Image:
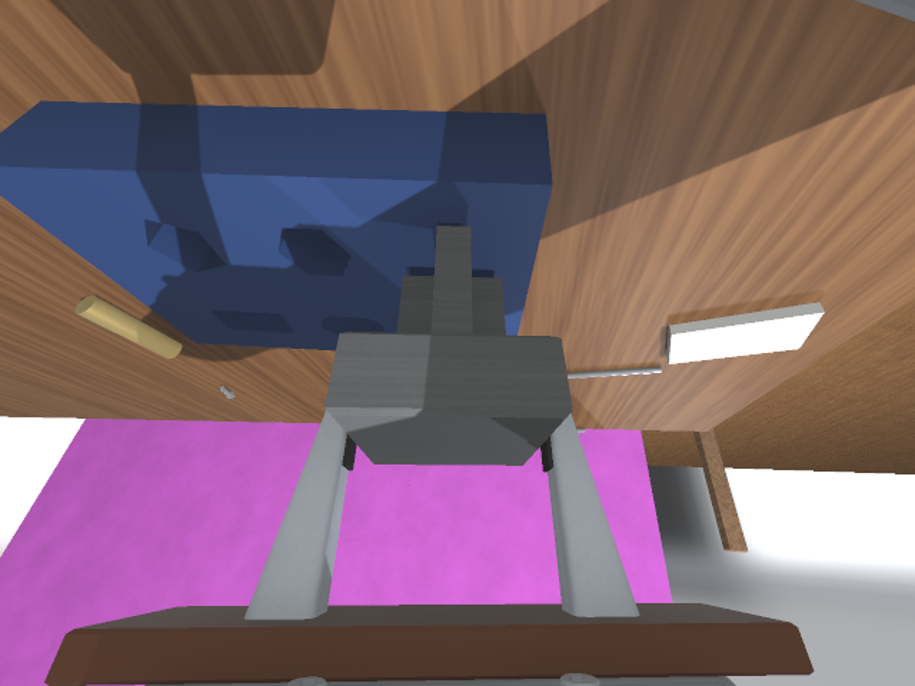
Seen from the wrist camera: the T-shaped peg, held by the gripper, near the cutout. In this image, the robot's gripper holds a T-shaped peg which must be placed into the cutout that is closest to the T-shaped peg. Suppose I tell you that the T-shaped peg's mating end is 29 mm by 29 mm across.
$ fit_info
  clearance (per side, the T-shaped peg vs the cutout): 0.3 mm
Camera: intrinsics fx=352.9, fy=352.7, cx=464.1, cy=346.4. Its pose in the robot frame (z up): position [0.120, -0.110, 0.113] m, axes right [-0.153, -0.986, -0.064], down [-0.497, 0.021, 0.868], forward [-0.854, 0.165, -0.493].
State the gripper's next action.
Swing the T-shaped peg's back end 4° left, pivoting on its tip. Turn it 3° counterclockwise, as seen from its back end. Shift the T-shaped peg 0.001 m left and 0.009 m away from the camera. Then guide it straight in.

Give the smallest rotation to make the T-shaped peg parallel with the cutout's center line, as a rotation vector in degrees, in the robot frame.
[-4, 0, 0]

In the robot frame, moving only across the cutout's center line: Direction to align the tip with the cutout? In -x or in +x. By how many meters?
0.009 m -x

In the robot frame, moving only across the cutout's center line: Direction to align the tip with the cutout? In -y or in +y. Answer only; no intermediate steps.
+y
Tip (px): (453, 265)
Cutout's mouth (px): (449, 259)
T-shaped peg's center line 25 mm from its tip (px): (451, 340)
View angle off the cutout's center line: 47°
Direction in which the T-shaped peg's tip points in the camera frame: [0.00, -0.87, 0.50]
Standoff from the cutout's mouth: 0.011 m
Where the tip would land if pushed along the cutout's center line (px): (456, 238)
